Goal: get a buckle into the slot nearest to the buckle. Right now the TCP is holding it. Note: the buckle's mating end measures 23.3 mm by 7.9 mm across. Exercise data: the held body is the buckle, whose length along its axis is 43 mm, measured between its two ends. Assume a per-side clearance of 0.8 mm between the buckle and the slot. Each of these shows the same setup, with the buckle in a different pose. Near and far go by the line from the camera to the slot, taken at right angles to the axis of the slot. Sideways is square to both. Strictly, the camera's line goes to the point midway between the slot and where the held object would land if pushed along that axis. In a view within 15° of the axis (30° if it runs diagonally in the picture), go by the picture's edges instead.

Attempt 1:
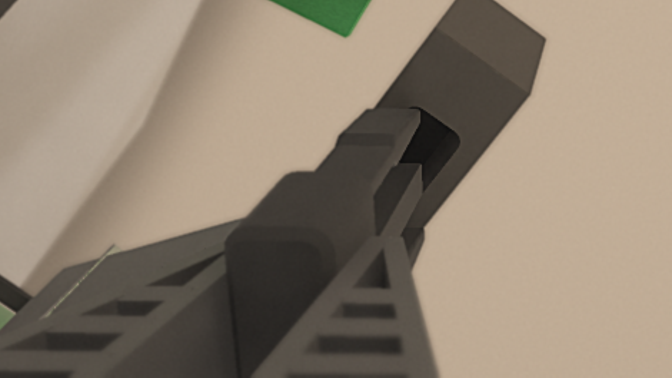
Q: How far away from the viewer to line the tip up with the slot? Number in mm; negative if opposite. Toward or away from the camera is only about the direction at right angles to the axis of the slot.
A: +2.0
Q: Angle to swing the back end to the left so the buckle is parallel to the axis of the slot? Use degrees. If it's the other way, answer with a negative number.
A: -1
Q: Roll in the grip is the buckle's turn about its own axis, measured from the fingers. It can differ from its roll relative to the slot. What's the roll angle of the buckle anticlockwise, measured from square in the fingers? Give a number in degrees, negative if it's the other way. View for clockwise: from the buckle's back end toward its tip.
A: 0
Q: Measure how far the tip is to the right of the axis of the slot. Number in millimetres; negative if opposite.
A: +0.2
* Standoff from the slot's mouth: 1.3 mm

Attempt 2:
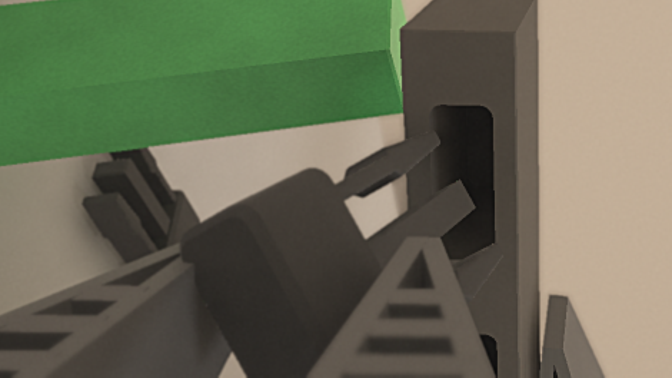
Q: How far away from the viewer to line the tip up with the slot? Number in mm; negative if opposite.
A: -1.9
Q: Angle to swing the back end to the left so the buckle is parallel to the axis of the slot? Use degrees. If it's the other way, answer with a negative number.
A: -13
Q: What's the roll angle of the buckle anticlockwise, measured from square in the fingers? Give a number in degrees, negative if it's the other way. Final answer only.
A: +31
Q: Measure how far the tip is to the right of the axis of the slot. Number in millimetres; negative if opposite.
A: -0.7
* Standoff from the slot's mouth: 4.0 mm

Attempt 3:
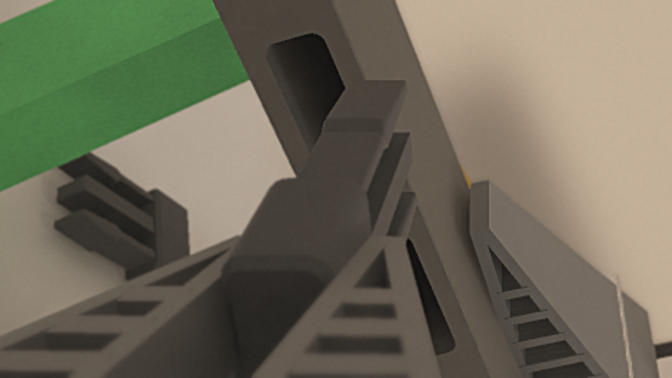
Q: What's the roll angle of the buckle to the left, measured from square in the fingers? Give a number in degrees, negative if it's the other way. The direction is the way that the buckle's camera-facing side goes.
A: 0
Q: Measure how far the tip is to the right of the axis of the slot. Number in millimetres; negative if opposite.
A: +10.4
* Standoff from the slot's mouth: 11.0 mm

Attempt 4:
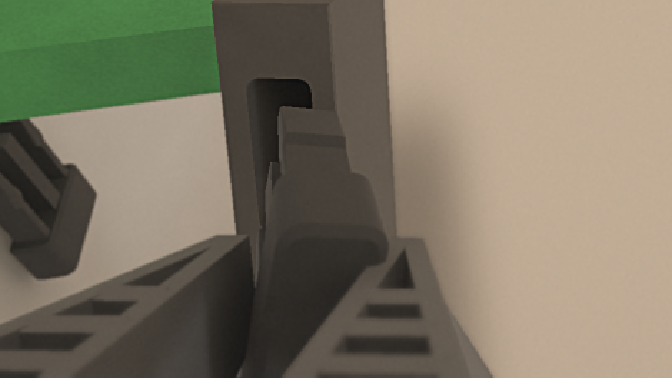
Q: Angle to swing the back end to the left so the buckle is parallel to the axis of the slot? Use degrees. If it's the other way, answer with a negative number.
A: +16
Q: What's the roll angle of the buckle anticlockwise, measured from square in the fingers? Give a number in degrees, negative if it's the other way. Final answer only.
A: -14
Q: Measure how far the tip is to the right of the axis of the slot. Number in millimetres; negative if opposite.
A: +3.2
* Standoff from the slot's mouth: 5.5 mm
